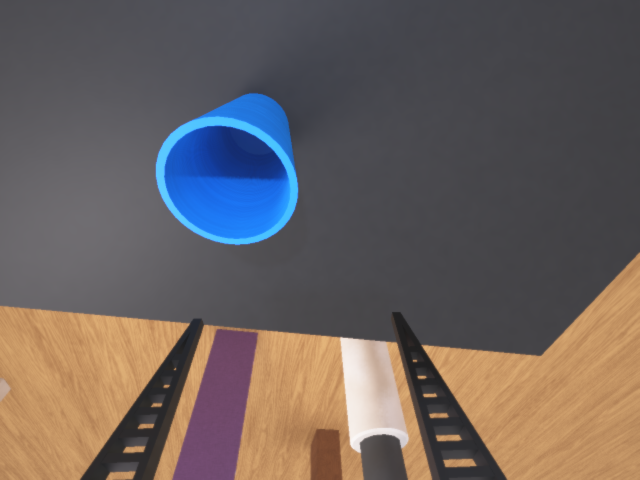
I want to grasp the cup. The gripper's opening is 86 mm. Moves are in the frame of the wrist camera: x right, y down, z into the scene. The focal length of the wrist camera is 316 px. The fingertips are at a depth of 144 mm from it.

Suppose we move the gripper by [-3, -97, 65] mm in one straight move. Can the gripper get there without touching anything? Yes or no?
No
